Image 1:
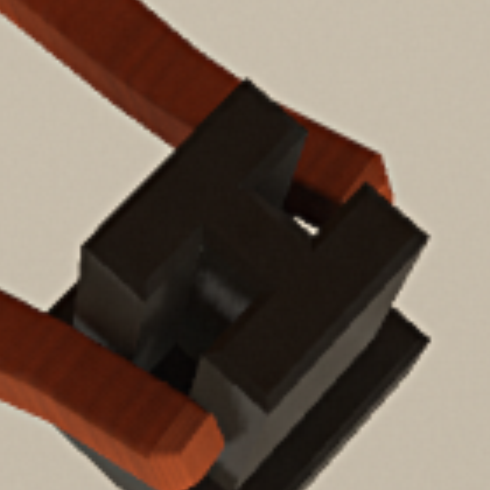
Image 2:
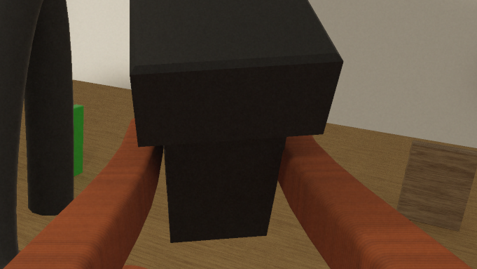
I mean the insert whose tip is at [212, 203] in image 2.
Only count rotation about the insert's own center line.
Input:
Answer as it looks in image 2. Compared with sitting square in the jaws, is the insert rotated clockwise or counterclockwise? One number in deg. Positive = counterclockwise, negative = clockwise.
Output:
5.7
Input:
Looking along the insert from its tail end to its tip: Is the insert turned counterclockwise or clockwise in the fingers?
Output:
Counterclockwise
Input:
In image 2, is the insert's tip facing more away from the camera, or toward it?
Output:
Away
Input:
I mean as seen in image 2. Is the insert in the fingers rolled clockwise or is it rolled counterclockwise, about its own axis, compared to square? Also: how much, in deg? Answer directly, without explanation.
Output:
5.7 degrees counterclockwise
